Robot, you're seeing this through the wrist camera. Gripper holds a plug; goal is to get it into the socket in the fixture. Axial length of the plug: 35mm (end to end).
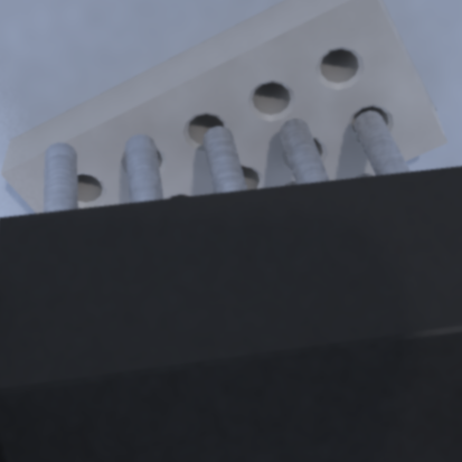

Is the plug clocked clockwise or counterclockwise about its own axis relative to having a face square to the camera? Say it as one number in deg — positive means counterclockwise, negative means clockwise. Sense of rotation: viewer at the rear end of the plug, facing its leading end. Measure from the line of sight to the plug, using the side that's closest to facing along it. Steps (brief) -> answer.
Across its leading end, its midline runs from (52, 189) to (379, 153)
Square to the camera, that would run from (57, 208) to (379, 133)
So it's rolled about 9° clockwise
Final answer: -9
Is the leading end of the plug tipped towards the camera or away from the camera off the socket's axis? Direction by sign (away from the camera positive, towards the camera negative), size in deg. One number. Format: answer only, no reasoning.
+1
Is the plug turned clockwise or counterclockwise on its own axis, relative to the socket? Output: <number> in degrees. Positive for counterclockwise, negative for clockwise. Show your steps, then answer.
Across its leading end, its midline runs from (52, 189) to (379, 153)
Matched to the socket, that would run from (81, 246) to (366, 90)
So it's rolled about 27° clockwise
Final answer: -27
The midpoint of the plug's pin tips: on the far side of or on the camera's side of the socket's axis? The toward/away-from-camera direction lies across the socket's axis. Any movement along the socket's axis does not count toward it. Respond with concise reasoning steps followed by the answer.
Leading end at (219, 170), socket at (224, 158)
Gap along the axis ≈ 4.5 mm
Pushed straight in, it lands at (219, 146)
Its miss has a component of 12.0 px towards the camera
Scale that way ≈ 7.4 px/mm
Offset = 12.0 / 7.4 = 1.6 mm
Final answer: camera's side
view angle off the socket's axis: 36 degrees
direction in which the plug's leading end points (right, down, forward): [-0.17, -0.61, 0.77]
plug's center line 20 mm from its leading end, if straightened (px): (222, 305)
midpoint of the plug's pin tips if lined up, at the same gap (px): (225, 182)
